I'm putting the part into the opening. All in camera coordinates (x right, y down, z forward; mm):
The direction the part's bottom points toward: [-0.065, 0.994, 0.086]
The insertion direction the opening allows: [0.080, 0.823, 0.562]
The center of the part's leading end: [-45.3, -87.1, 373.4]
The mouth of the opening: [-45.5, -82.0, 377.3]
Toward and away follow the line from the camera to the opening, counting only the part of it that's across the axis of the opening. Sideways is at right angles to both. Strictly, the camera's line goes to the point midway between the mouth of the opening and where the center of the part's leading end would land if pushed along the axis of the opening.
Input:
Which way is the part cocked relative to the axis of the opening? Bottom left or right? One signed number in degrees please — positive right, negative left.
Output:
-12

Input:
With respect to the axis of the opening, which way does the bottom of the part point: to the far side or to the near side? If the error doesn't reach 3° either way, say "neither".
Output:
near side

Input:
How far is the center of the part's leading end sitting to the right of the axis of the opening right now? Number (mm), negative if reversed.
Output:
0.7
